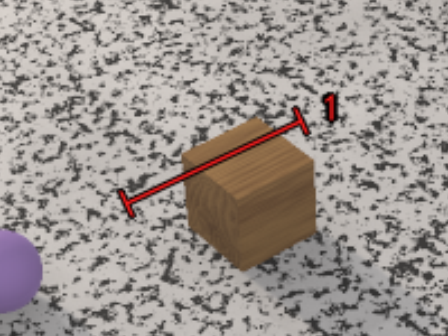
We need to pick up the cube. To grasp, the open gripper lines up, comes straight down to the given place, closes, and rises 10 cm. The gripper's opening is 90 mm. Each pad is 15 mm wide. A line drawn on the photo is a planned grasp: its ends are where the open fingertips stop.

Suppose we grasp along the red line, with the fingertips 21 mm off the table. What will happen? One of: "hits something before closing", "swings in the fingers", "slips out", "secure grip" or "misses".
secure grip
